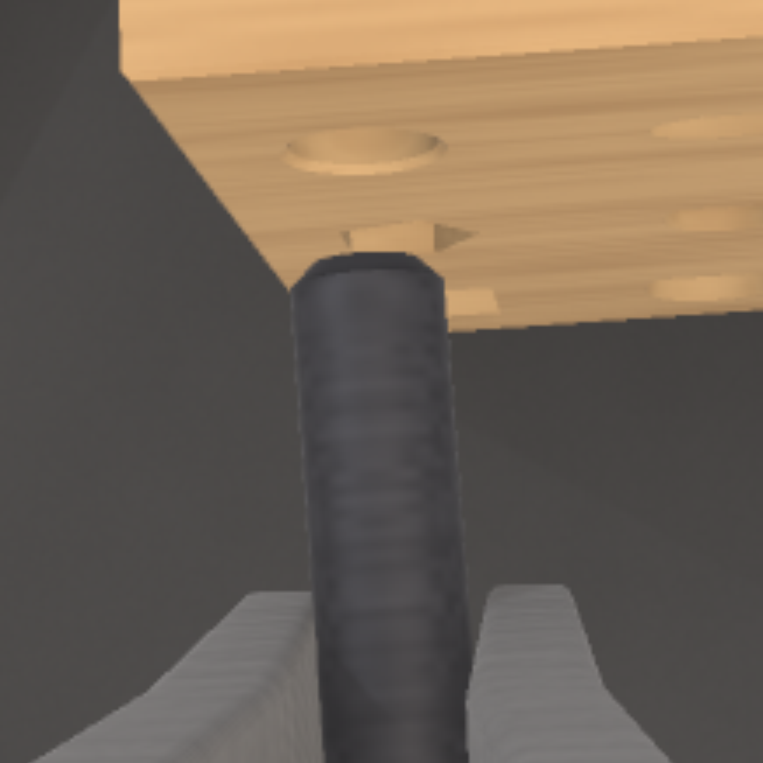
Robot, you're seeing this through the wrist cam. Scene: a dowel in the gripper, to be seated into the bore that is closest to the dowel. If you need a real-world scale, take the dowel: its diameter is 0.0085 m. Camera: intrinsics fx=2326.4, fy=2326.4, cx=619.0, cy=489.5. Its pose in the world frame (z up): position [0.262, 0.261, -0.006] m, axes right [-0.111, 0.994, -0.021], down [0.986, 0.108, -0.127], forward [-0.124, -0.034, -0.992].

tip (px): (365, 262)
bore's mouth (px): (363, 152)
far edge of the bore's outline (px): (364, 172)
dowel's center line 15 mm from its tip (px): (385, 531)
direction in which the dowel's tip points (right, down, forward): [-0.08, -0.99, 0.09]
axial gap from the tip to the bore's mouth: 7.9 mm
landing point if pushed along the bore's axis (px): (358, 123)
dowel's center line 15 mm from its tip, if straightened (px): (380, 530)
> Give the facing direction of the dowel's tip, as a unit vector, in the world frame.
[-0.98, -0.19, 0.03]
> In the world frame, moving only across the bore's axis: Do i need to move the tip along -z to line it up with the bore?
yes
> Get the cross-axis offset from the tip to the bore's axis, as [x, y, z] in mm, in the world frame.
[0.1, -0.4, -5.7]
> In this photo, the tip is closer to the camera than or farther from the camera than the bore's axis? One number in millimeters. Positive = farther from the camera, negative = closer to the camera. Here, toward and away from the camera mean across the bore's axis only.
-5.8
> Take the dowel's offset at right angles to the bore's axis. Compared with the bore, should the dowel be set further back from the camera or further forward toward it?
Further back
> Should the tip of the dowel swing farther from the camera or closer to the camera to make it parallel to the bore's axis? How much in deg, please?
1.8° farther
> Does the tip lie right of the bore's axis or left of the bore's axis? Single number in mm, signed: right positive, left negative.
-0.2
